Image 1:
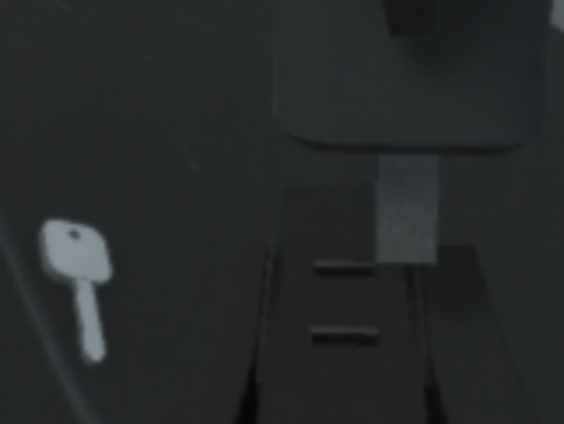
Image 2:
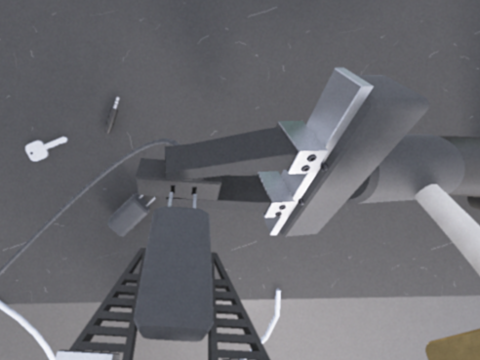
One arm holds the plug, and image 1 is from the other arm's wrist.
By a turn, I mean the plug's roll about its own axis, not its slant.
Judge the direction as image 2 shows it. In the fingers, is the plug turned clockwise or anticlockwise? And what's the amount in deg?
0°

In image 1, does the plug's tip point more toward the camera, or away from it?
Away
